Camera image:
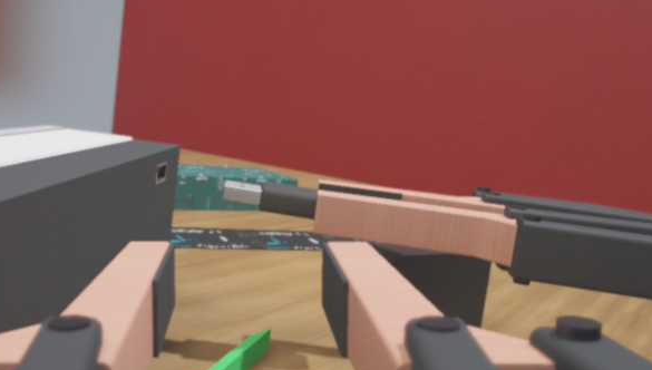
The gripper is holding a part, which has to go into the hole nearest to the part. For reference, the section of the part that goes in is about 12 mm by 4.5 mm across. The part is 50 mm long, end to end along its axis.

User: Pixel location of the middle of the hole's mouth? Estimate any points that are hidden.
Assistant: [161, 172]

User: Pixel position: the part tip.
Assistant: [224, 189]

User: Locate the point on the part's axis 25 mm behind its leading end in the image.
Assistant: [300, 201]

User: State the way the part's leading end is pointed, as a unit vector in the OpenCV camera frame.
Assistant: [-0.99, -0.16, 0.00]

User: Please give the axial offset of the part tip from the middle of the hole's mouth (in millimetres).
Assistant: 21.7 mm

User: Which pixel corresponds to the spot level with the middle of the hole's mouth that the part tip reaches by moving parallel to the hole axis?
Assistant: [159, 180]

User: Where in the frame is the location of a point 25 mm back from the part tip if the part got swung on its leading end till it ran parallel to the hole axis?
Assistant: [300, 199]

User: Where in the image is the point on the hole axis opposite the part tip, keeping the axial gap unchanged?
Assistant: [226, 181]

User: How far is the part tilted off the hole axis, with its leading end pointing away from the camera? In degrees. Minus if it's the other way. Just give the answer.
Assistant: -7

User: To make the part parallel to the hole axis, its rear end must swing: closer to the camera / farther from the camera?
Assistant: Closer

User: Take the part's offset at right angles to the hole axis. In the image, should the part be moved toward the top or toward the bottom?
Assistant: Top

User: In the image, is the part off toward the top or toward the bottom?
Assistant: Bottom

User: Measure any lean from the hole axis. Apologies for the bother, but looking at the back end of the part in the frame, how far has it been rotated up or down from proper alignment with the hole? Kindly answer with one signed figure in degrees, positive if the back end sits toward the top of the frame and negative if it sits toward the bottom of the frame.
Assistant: -2°

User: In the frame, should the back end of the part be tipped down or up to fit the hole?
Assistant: up
